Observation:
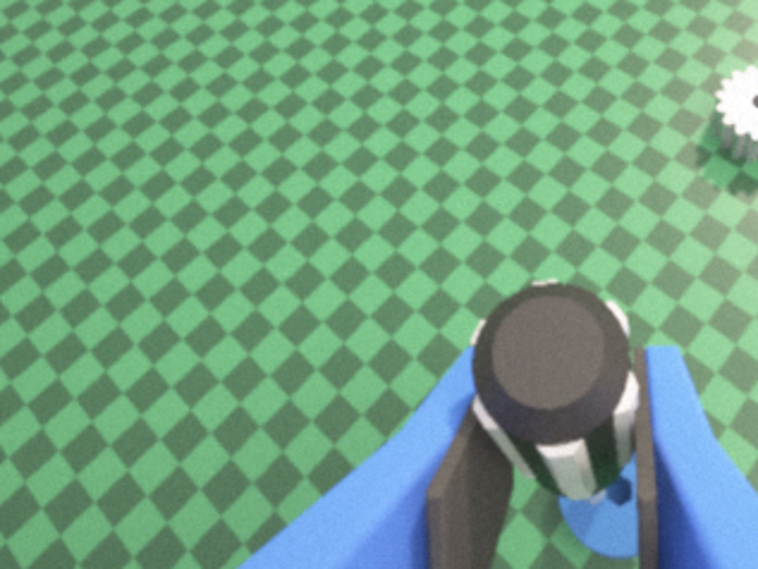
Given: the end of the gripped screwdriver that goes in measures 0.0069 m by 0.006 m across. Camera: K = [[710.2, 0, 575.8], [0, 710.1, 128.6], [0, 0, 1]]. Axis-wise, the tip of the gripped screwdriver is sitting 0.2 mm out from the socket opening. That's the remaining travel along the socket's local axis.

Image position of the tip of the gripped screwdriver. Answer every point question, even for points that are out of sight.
[592, 489]
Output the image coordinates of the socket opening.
[619, 490]
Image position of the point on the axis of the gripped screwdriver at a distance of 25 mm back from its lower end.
[587, 471]
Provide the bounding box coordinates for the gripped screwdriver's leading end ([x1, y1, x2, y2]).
[582, 476, 603, 502]
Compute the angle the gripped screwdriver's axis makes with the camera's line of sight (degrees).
8.2
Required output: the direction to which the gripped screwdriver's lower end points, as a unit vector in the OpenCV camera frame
[0.07, 0.57, 0.82]
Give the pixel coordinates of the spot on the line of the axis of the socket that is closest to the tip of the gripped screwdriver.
[619, 490]
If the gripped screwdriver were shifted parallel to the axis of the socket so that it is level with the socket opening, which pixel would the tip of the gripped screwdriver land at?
[592, 489]
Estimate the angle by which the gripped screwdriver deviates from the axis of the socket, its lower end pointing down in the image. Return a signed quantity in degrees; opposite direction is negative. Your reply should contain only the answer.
0.0
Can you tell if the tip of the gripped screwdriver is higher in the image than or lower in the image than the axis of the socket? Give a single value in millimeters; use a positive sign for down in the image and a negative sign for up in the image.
-0.2
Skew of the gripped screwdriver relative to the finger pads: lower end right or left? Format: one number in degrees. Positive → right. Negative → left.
-0.3
